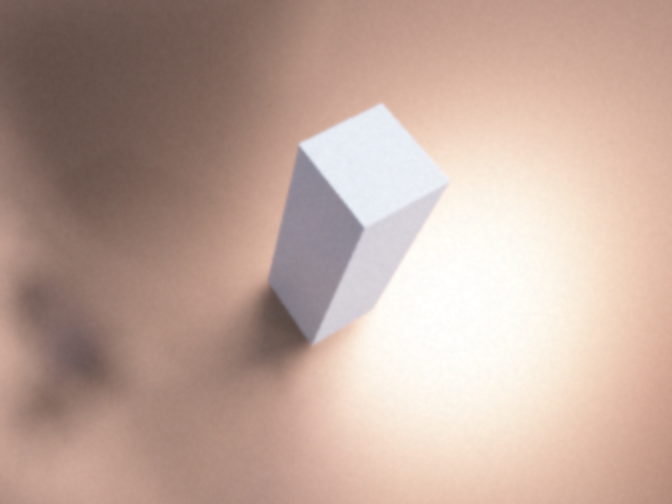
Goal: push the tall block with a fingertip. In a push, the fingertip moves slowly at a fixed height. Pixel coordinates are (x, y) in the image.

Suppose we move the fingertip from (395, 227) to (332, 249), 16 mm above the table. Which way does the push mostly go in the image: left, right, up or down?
left

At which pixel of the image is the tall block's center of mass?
(342, 239)

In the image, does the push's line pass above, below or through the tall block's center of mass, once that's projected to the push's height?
Above it

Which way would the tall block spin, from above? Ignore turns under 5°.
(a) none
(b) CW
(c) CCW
c
